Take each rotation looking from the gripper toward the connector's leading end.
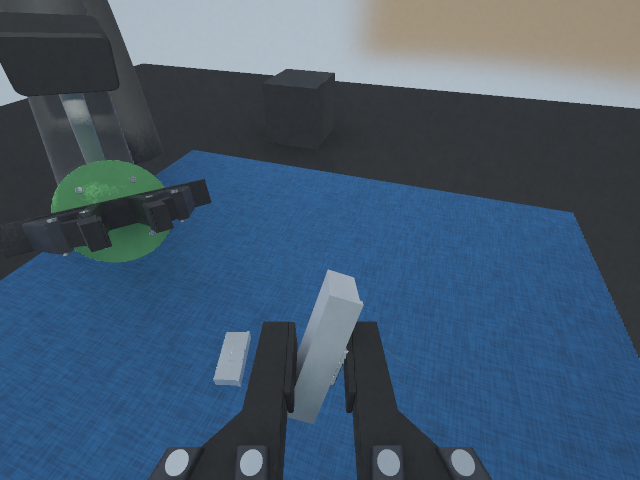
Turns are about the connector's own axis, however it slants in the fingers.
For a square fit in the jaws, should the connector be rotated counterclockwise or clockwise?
Counterclockwise

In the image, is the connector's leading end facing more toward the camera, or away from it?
Away

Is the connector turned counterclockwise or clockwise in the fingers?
Clockwise
